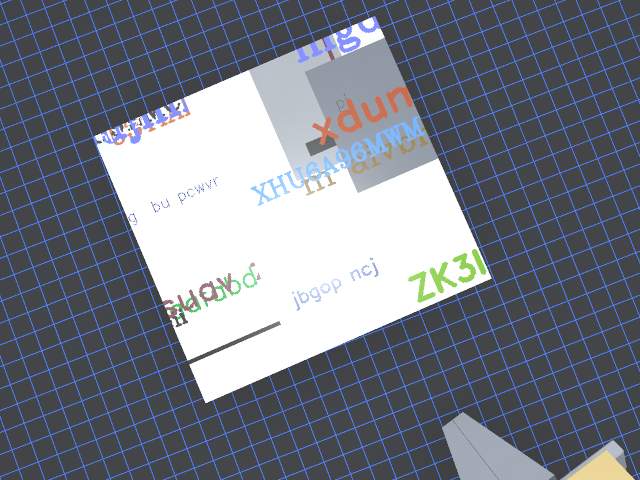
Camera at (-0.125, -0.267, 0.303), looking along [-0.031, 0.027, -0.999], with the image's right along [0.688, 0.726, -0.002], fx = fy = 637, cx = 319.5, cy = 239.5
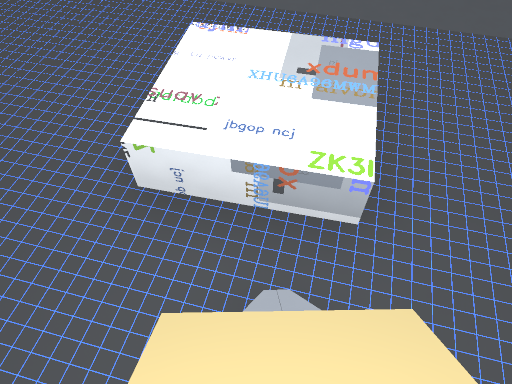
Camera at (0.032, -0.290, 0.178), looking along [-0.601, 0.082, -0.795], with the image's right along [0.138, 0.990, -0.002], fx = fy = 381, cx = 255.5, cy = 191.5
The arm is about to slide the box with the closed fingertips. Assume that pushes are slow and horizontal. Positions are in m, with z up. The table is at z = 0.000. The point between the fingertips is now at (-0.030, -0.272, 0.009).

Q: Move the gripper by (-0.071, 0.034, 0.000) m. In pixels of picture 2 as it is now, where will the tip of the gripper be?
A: (313, 178)

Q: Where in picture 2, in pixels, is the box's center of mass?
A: (264, 110)

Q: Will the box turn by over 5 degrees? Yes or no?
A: Yes
